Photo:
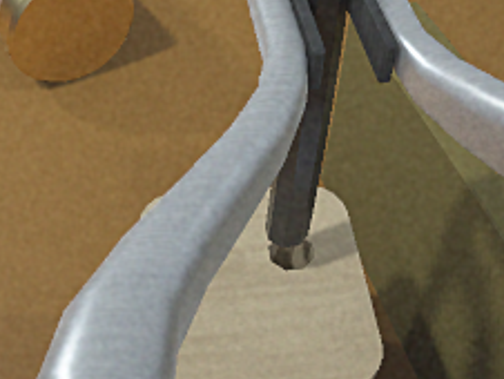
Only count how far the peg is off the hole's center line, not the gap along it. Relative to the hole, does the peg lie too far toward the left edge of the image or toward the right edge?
It lies too far toward the left edge.
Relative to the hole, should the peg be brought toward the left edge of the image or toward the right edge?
It should be brought toward the right edge.
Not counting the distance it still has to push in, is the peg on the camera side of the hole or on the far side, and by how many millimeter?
On the camera side, 3.3 mm.
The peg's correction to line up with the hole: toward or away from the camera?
Away
